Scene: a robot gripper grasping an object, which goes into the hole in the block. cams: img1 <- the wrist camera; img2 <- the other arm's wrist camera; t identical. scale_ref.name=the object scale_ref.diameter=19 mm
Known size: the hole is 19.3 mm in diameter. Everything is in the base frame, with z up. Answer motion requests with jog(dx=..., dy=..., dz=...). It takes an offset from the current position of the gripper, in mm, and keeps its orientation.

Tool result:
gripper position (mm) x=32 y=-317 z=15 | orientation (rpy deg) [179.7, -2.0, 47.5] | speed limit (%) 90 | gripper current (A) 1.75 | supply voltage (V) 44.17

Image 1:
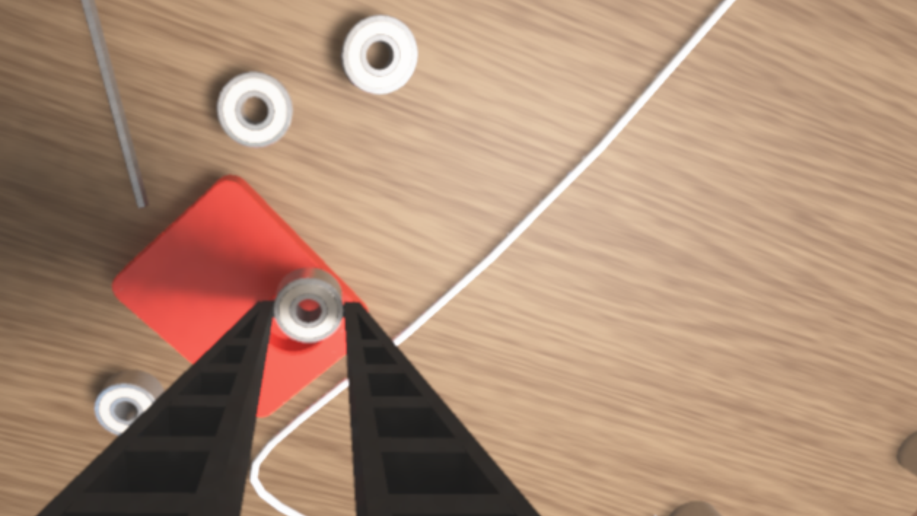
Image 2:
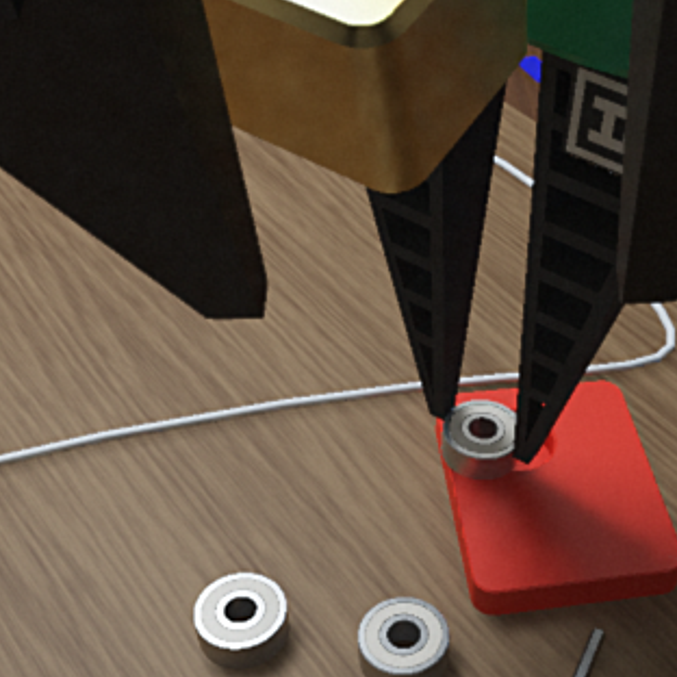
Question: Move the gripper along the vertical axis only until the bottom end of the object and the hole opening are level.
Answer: jog(dx=0, dy=0, dz=-1)
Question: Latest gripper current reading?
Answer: 1.75 A
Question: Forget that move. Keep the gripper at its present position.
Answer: jog(dx=0, dy=0, dz=0)
